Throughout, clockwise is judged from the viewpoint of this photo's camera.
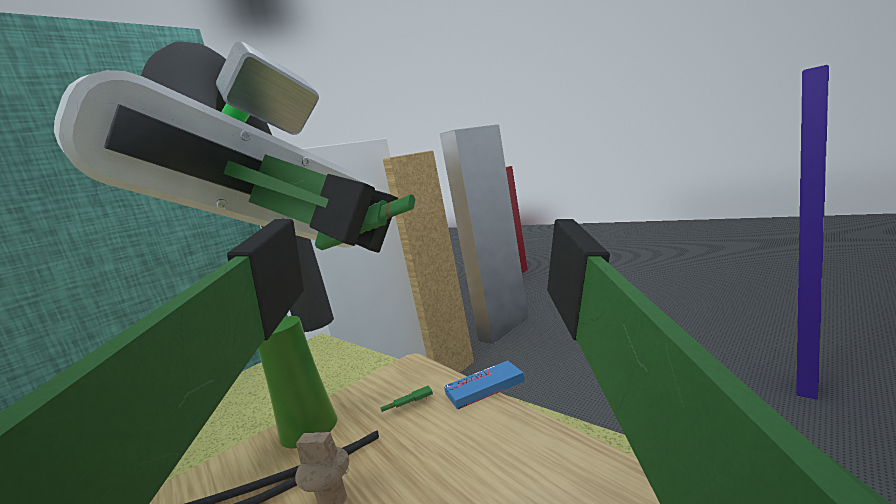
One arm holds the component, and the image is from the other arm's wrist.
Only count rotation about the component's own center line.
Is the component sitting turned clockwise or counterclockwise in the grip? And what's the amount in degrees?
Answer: Clockwise, 12.5°
